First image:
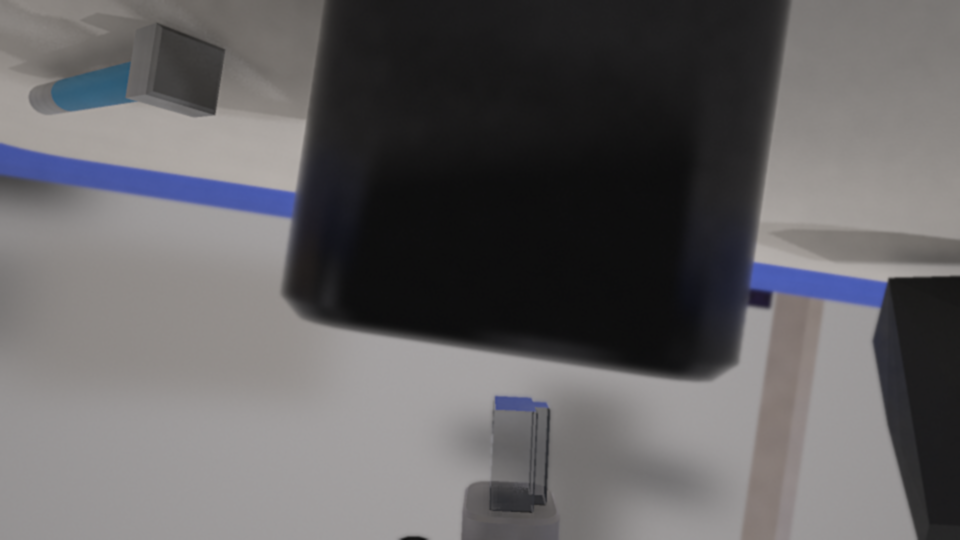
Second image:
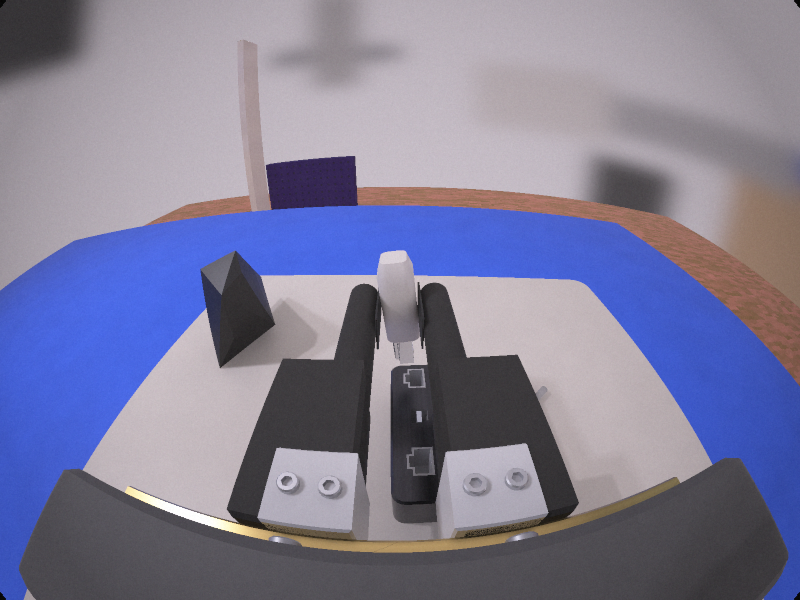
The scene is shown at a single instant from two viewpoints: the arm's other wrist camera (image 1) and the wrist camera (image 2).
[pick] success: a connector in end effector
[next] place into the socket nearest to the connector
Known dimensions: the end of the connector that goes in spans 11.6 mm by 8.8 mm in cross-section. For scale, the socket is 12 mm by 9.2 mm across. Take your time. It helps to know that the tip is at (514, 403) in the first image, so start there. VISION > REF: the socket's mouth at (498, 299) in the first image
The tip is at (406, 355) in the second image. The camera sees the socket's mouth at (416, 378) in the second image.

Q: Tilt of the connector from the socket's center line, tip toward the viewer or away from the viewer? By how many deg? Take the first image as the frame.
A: 0.1° away
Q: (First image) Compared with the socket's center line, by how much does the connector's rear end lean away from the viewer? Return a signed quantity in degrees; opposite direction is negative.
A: -0.1
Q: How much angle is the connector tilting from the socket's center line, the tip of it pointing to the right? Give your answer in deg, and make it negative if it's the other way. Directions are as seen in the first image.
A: -5.9
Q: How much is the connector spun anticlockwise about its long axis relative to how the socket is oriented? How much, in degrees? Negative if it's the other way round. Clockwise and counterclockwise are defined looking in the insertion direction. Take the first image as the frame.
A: -0.6
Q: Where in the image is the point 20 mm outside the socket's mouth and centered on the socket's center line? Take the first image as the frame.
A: (480, 424)
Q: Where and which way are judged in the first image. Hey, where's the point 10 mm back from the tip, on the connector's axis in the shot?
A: (511, 466)
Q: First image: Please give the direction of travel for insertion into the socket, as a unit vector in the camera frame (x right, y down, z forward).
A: [0.15, -0.99, 0.01]
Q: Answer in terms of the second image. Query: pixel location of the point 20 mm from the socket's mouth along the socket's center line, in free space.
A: (417, 348)
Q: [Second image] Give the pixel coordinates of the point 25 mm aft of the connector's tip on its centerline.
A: (401, 313)
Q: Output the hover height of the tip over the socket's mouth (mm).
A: 15.9
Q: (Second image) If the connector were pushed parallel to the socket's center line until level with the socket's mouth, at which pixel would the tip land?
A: (406, 378)
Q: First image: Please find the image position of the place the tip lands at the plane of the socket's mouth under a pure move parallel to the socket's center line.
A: (529, 303)
